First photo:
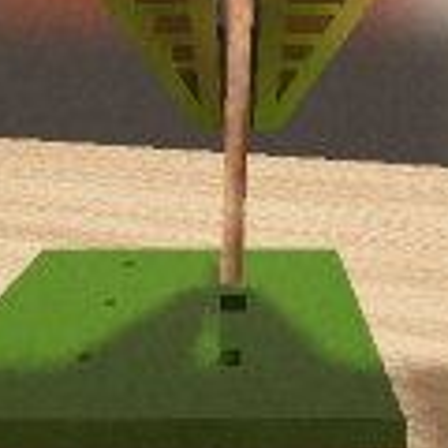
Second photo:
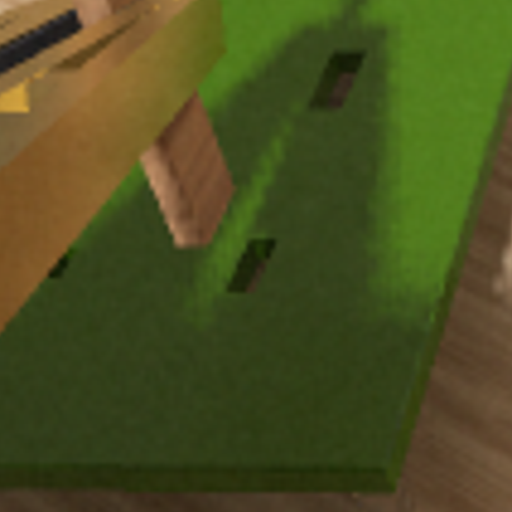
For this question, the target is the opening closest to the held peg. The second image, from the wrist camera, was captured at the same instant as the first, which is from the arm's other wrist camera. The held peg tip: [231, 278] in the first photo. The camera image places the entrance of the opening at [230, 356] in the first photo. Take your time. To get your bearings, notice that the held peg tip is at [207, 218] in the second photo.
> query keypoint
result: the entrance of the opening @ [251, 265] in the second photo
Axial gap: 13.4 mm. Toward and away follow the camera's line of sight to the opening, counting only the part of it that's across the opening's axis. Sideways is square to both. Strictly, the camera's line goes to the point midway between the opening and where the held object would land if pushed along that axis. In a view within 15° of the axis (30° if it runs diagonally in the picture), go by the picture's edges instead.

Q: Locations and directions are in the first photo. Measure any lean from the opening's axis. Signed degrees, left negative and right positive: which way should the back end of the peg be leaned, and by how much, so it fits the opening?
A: -2°

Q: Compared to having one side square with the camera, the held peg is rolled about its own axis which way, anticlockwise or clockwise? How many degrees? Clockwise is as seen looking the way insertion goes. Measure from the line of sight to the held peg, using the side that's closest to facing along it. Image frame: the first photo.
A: Hard to tell from this view: probably between 31 deg clockwise and 4 deg anticlockwise. A closer look or another angle would help.

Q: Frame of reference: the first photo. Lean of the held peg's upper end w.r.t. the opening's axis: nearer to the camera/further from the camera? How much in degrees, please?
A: 0 deg

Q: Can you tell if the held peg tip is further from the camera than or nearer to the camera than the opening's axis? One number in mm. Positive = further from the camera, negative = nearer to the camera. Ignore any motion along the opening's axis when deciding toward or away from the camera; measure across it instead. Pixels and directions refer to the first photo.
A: -3.8

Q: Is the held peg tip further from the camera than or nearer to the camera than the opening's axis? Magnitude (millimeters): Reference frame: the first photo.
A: 3.8 mm nearer
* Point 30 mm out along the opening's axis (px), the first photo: [230, 165]
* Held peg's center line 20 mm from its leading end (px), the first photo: [236, 146]
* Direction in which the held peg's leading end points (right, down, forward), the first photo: [-0.04, 1.00, 0.08]
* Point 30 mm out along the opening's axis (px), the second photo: [172, 86]
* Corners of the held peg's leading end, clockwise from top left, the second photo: [206, 190], [235, 191], [208, 247], [177, 246]
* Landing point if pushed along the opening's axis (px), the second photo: [241, 292]
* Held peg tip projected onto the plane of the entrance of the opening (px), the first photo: [231, 364]

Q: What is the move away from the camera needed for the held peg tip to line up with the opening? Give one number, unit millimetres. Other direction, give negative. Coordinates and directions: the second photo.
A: 3.1

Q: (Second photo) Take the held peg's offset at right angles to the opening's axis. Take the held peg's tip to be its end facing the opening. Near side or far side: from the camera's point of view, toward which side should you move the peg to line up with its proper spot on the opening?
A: Far side

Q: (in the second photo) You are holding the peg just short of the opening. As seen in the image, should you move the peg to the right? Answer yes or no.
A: Yes

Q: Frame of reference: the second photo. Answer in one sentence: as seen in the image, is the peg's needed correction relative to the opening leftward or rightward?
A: Its needed correction is rightward.
